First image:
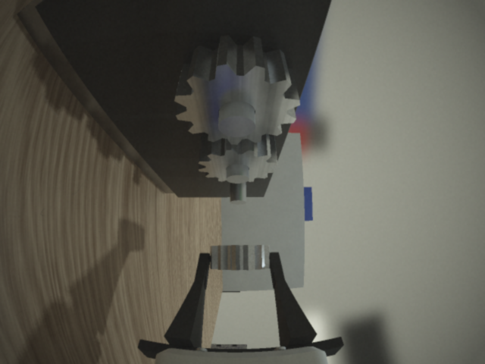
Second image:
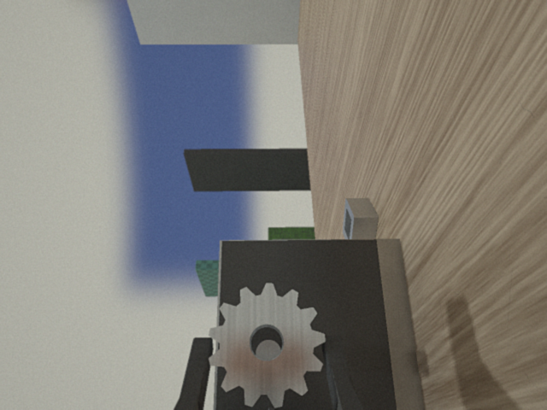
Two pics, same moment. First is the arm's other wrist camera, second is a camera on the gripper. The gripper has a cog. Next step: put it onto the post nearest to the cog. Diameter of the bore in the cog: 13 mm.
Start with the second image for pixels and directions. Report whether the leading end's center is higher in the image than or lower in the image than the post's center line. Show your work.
Leading end at [266, 343], post at [268, 353]
Gap along the axis ≈ 33.1 mm
Pushed straight on, it lands at [266, 345]
Its miss has a component of 8.1 px up in the image
Scale that way ≈ 2.16 px/mm
Offset = 8.1 / 2.16 = 3.7 mm
=> higher
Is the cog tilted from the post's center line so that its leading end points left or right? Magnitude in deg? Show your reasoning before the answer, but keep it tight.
Leading end at [266, 343]
10 mm back along its center line: [266, 342]
If it were straight, that would be at [266, 342]
The difference has a component of 0.0 px right
At about 2.56 px/mm, that's 0.0 / 2.56 = 0.0 mm
Its rear end leans asin(0.0 / 10) = 0° that way
=> 0°
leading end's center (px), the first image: [239, 246]
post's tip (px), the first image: [238, 202]
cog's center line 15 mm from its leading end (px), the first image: [239, 266]
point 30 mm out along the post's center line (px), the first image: [238, 242]
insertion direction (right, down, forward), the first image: [-0.01, -0.94, 0.35]
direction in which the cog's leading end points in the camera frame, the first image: [-0.01, -0.94, 0.35]
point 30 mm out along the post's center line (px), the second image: [268, 353]
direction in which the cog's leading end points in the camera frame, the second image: [-0.01, 0.37, 0.93]
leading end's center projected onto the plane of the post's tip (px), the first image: [239, 203]
